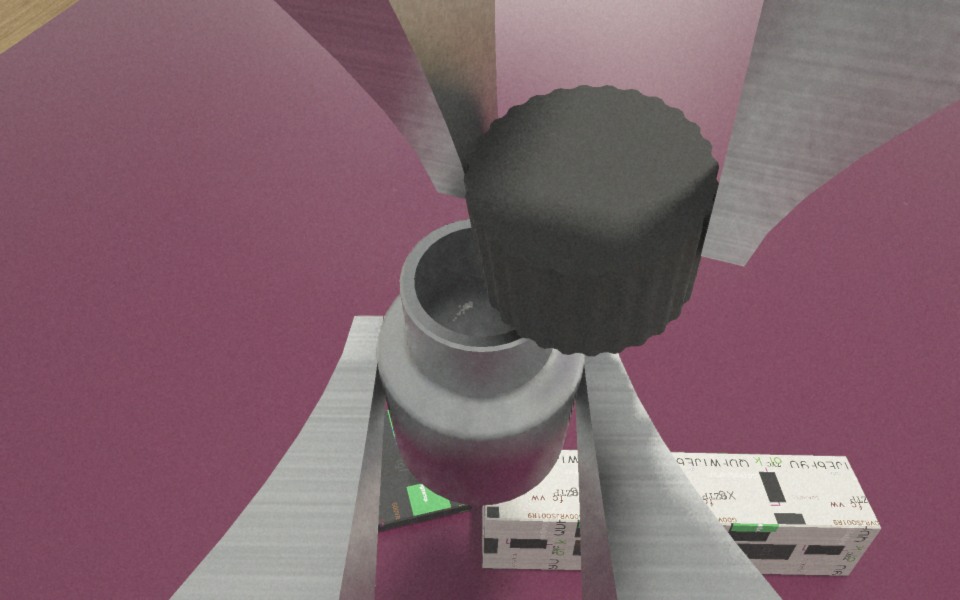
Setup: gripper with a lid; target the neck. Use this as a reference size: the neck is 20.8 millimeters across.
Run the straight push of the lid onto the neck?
No. Tilt the lid's back end 7 degrees right and 3 degrees away from the camera, pivoting on its leading end. Move the lid 12.8 mm left and 2.8 mm toward the camera. Then guide it straight on.
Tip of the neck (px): (481, 278)
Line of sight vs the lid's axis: 35 degrees
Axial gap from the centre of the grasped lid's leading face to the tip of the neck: 2.2 mm
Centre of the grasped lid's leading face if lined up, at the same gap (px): (481, 268)
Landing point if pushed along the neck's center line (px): (584, 272)
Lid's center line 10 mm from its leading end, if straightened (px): (598, 208)
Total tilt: 7 degrees
